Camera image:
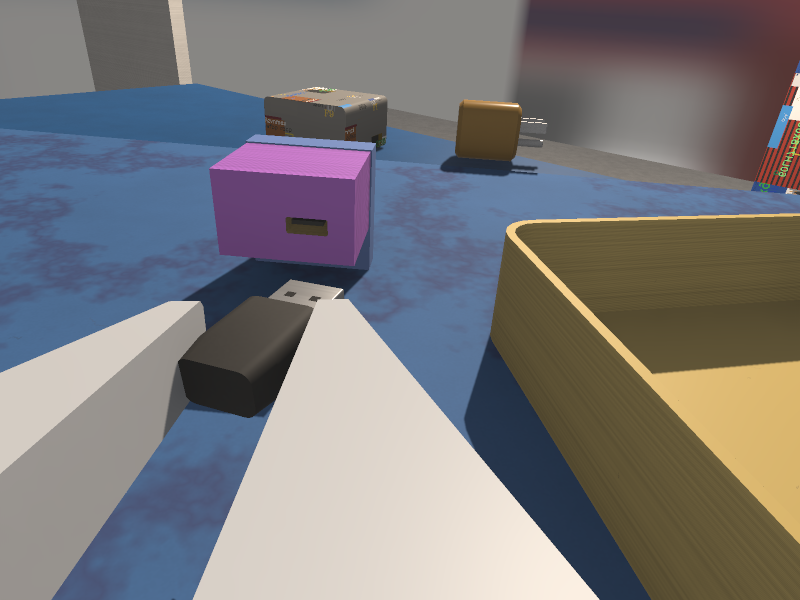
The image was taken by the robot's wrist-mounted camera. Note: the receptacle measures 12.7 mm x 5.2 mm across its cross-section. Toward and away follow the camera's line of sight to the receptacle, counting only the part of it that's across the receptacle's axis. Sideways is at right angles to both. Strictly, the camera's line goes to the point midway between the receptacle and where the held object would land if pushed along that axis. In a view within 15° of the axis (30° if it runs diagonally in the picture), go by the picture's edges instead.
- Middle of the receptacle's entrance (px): (306, 226)
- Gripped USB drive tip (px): (317, 293)
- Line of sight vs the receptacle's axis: 25.7°
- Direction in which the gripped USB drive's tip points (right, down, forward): [0.35, -0.45, 0.82]
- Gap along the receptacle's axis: 56 mm
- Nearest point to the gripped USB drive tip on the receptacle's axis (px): (242, 324)
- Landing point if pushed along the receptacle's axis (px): (360, 202)

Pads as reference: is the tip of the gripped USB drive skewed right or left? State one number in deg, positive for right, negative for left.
+22.2

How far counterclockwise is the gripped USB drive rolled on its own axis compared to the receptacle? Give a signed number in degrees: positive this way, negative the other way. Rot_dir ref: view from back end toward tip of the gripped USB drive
+2.8

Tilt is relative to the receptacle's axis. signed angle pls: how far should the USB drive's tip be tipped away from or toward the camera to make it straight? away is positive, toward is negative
+8.1°

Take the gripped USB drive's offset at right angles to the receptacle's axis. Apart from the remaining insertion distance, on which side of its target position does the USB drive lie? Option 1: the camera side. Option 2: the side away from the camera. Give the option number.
1
